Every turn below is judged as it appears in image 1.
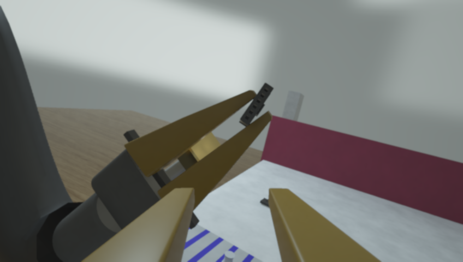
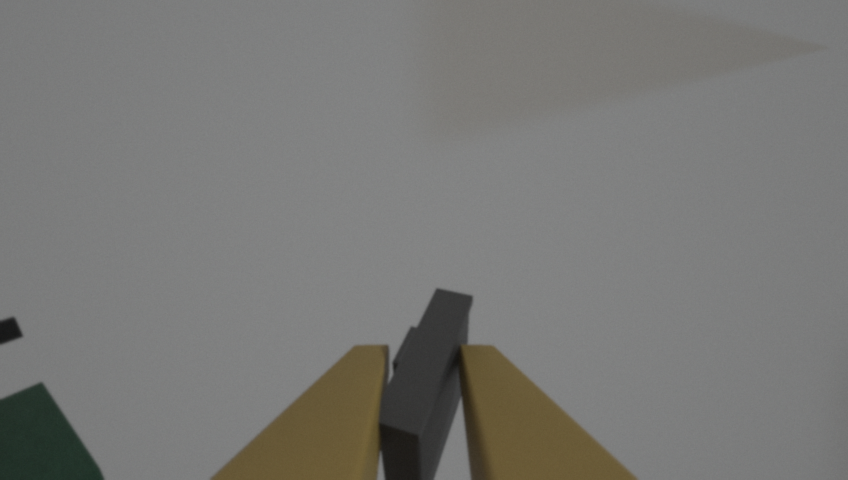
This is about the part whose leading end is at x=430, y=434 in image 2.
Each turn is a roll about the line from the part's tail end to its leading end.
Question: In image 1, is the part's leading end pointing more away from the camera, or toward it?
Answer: toward

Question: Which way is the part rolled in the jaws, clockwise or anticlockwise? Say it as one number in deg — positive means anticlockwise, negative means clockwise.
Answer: 19.5

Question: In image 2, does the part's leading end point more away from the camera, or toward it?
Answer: away
